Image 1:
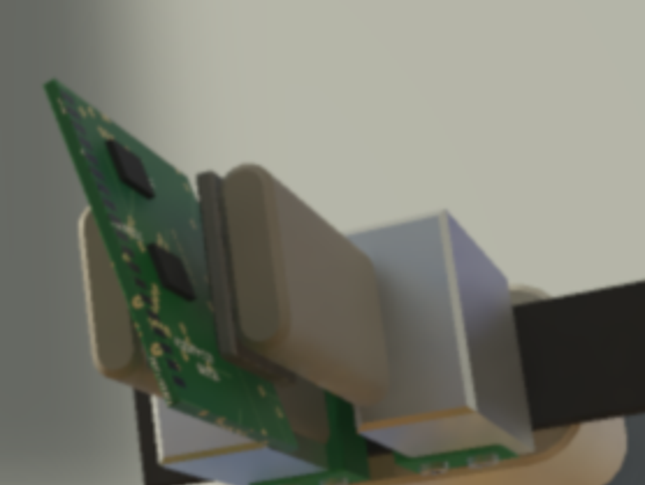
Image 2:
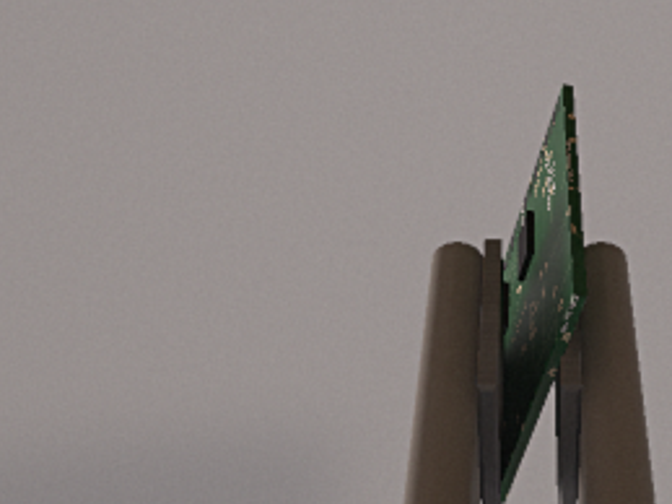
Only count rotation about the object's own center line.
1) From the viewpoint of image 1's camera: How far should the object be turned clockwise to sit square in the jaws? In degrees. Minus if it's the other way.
14.9

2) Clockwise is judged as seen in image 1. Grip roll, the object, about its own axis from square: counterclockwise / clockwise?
Counterclockwise

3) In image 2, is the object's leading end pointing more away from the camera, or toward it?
Away

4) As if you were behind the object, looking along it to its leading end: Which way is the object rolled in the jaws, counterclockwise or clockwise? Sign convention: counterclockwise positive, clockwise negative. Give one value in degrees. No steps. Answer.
-14.9
